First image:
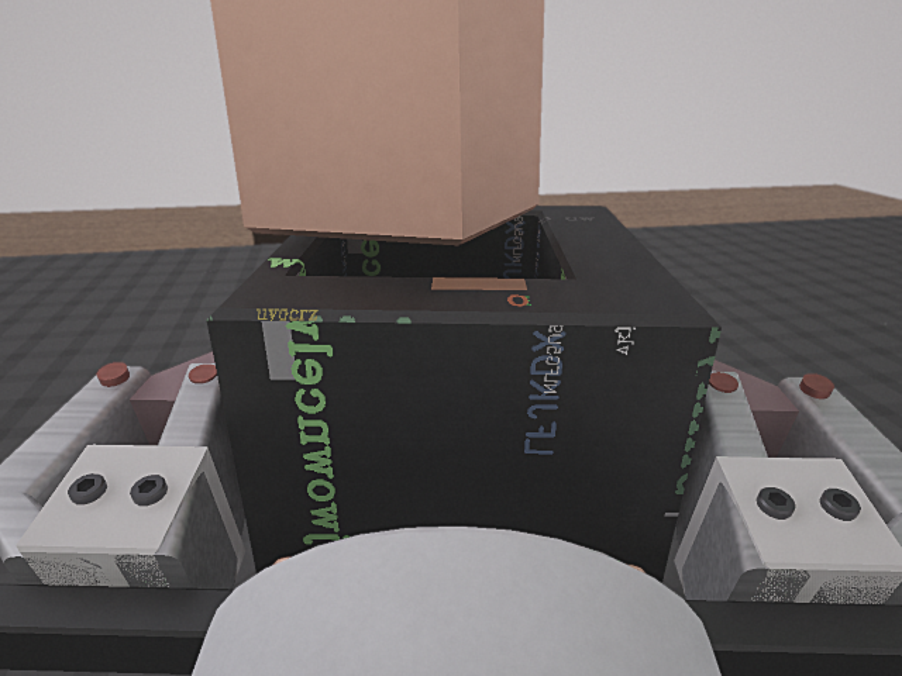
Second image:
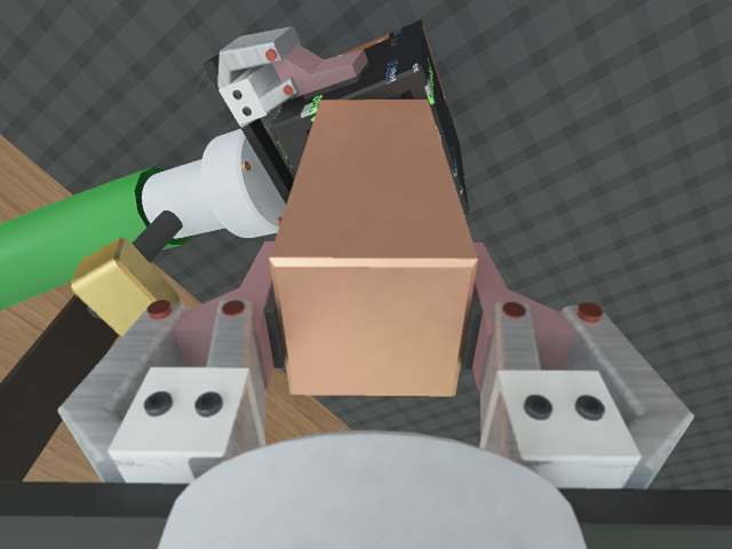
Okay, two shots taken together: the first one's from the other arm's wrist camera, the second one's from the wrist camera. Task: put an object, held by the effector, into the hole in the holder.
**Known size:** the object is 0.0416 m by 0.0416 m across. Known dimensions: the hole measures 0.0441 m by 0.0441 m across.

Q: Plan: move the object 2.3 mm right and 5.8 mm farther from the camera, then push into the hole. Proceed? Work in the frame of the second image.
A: Not yet. Tilt the object's back end 4° left and 4° farther from the camera, pivoting on its tip. Roll it 22° counterclockwise, as seen from its back end. Then make that move, and push it straight in.
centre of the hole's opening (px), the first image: (436, 237)
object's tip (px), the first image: (404, 220)
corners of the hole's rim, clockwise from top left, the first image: (344, 209), (537, 211), (569, 277), (292, 273)
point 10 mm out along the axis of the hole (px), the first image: (436, 184)
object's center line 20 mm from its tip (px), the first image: (399, 109)
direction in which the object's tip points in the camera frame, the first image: [0.02, 0.94, 0.35]
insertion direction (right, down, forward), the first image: [-0.01, 0.90, 0.44]
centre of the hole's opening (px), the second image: (377, 160)
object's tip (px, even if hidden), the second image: (373, 150)
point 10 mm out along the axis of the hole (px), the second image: (375, 171)
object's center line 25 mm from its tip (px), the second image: (373, 175)
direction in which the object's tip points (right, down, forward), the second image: [0.02, -0.59, 0.81]
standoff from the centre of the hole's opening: 2.9 mm
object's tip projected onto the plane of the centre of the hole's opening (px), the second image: (374, 147)
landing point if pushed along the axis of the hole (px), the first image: (405, 235)
